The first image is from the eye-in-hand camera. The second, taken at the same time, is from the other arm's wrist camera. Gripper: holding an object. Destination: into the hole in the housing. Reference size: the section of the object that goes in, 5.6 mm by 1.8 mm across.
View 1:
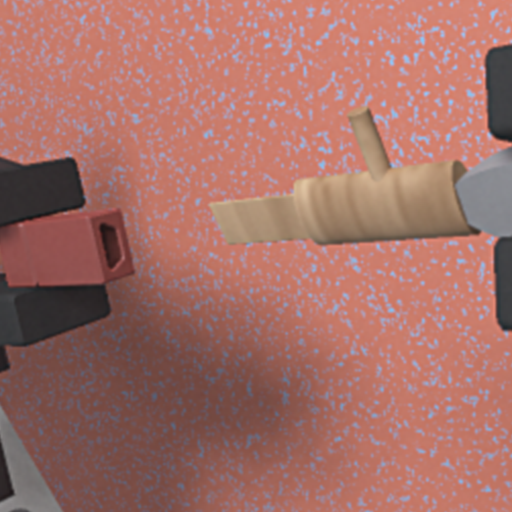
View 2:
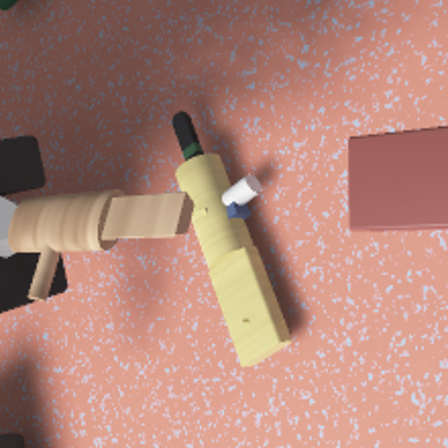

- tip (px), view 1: [223, 221]
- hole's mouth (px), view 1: [112, 245]
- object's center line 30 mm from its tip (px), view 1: [435, 201]
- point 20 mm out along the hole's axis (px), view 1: [214, 237]
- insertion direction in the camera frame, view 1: [-0.84, 0.07, 0.54]
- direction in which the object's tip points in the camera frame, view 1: [-0.84, 0.07, 0.54]
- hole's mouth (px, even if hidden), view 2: [363, 185]
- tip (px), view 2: [185, 215]
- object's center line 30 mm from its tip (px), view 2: [38, 223]
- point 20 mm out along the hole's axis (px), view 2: [226, 195]
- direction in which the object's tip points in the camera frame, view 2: [0.83, -0.06, -0.56]
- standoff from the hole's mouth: 25 mm
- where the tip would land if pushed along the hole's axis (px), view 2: [350, 206]
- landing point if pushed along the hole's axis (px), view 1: [95, 232]
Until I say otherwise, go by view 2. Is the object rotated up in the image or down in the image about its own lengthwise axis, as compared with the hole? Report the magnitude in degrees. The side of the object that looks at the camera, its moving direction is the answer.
up, 17°
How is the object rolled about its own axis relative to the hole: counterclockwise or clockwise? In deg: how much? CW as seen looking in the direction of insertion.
counterclockwise, 17°
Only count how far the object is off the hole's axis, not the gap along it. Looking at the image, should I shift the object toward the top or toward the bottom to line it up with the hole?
Shift it toward the top of the image.
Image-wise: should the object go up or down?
Up
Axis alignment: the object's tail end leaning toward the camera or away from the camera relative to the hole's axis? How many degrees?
0°
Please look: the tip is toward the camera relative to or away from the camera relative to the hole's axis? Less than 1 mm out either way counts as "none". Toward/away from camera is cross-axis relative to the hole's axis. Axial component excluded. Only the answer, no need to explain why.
toward
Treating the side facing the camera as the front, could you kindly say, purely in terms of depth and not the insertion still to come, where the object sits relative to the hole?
In front of it
